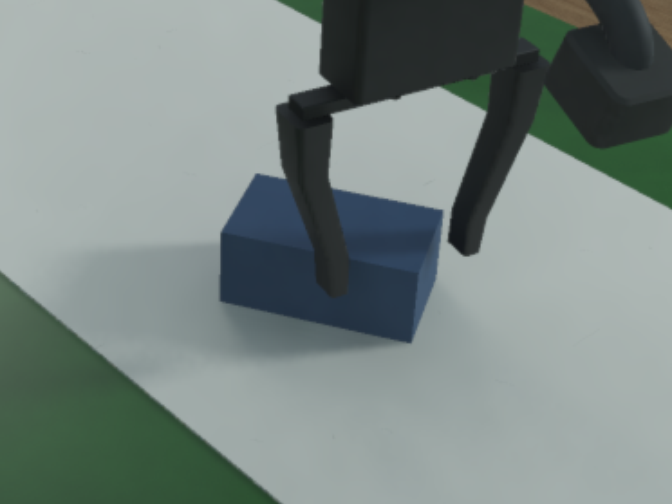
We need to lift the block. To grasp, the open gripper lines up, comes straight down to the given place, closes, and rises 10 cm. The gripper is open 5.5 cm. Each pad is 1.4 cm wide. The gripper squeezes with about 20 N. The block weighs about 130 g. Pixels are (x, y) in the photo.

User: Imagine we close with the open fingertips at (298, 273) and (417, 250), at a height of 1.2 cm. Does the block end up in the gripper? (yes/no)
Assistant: no
